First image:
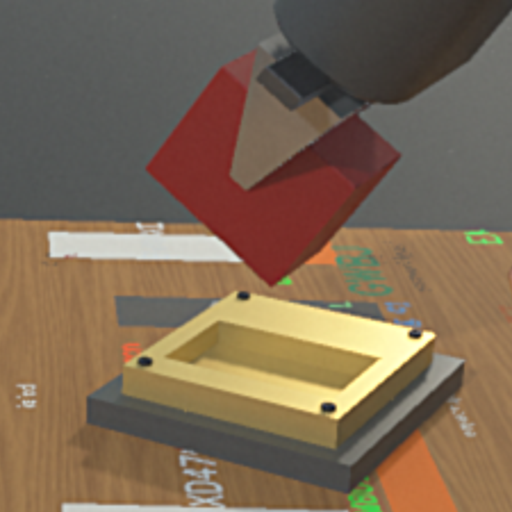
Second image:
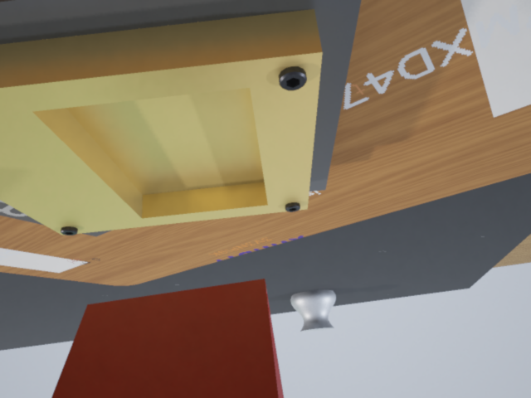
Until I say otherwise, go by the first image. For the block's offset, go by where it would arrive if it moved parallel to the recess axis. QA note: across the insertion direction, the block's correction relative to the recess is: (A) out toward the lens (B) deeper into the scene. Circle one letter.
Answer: A

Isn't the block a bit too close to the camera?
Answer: No

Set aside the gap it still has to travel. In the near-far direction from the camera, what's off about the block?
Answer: It's too far from the camera.

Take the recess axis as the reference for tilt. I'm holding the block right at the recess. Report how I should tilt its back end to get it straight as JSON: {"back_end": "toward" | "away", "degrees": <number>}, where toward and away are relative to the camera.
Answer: {"back_end": "away", "degrees": 18}

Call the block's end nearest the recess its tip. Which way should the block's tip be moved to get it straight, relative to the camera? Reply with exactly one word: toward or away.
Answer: toward

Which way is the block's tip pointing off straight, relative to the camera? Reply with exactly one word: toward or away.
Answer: away

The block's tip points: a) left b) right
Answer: a

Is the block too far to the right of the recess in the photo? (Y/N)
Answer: N

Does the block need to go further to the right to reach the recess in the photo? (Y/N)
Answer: Y
